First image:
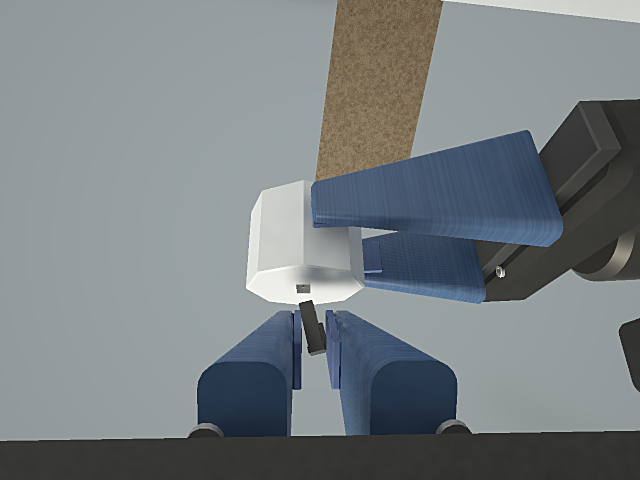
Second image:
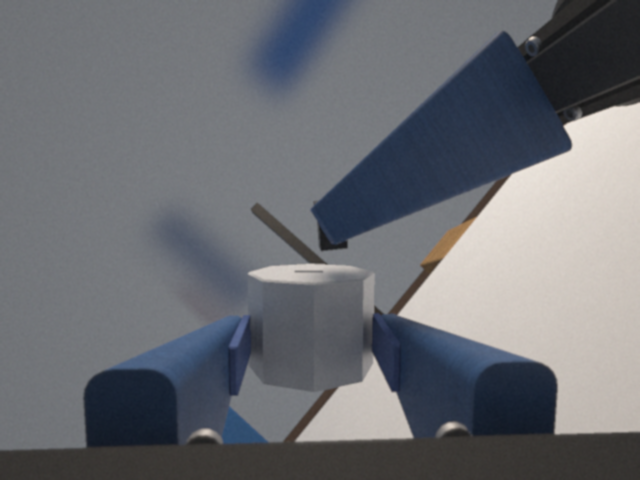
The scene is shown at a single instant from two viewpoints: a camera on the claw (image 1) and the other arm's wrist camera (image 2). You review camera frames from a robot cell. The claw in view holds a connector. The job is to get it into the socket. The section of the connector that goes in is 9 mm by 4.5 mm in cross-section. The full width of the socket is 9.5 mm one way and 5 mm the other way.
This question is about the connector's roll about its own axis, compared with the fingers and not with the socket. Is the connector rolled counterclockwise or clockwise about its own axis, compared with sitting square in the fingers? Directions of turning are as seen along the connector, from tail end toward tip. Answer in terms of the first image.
counterclockwise

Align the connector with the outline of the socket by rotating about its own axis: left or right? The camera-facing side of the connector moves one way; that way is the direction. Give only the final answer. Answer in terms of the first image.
right

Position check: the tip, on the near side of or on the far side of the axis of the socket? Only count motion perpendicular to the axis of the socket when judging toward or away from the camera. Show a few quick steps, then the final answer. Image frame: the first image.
The first image: tip at (306, 303), socket at (303, 289)
The second image: tip at (333, 248), socket at (309, 271)
Let g be the gap along the axis, d the offset away from the first image's camera, and s the offset to the right in the first image
s ≈ 1.1 mm
In the first image it looks 4.8 mm out along the axis: 0.94 g + 0.33 d = 4.8
In the second image it looks 8.0 mm across the axis (right is positive): -1.0 d - 0.01 s = 8.0
Solving: g = 7.9 mm, d = -8.0 mm
So: near side

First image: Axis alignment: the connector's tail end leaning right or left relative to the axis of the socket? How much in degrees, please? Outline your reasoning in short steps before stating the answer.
Tip at (306, 303)
10 mm back along its center line: (313, 334)
If it were straight, that would be at (306, 334)
The difference has a component of 7.0 px right
At about 3.17 px/mm, that's 7.0 / 3.17 = 2.2 mm
Its tail end leans asin(2.2 / 10) = 13° that way, so its tip points left
So: 13° right

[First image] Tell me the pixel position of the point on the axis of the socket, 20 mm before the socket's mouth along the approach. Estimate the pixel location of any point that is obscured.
(303, 346)

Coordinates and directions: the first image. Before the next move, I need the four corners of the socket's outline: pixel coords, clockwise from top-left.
(295, 284), (310, 284), (310, 293), (297, 293)

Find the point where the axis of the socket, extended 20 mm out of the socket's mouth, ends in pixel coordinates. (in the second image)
(309, 210)

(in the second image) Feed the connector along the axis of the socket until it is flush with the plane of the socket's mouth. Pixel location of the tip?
(333, 271)

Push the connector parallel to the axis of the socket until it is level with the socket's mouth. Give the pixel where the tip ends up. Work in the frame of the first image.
(306, 281)

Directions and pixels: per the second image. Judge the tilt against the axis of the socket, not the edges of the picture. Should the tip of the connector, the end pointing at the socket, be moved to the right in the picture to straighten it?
No

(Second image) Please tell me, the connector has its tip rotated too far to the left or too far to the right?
Too far to the right.
